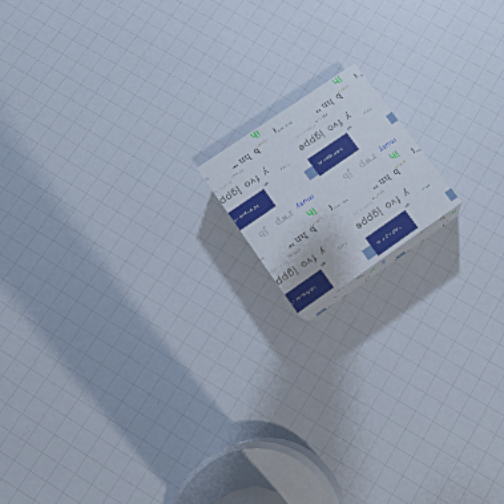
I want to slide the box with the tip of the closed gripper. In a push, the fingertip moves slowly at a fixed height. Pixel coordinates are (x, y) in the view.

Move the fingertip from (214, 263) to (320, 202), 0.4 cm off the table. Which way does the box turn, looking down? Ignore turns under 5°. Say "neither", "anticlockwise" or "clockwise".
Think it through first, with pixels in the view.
In the view, it goes mostly right.
The center of mass is at (331, 192). Projected to the push's height, it's at (334, 197).
The push's line passes through the center of mass.
Pushing right, through the center of mass, slides it with almost no turn.
Answer: neither
